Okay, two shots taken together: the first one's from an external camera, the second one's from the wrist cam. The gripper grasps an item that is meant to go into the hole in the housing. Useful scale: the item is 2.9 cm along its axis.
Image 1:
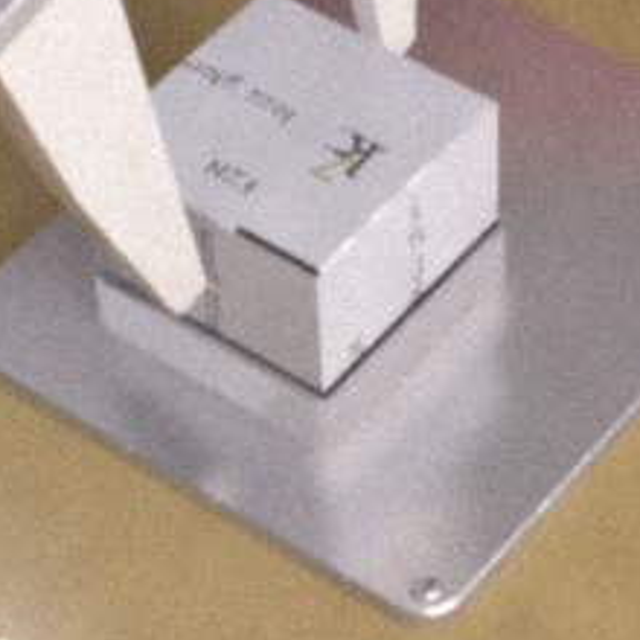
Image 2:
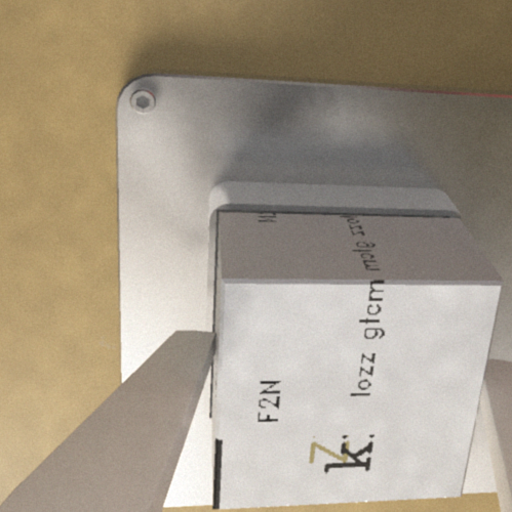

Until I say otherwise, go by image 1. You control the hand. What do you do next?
It's lined up and straight, so guide it straight in.
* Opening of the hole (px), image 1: (300, 246)
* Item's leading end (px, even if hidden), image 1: (298, 243)
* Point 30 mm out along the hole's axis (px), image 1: (292, 122)
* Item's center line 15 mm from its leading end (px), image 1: (294, 182)
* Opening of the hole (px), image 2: (331, 320)
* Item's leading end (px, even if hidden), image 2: (331, 319)
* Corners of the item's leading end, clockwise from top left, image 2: (222, 213), (455, 219), (424, 407), (214, 413)
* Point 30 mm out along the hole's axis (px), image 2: (353, 404)
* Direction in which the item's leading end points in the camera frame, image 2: [-0.18, -0.40, 0.90]
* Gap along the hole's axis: 0 mm
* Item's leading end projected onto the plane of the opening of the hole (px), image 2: (331, 318)
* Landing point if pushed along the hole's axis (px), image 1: (298, 245)
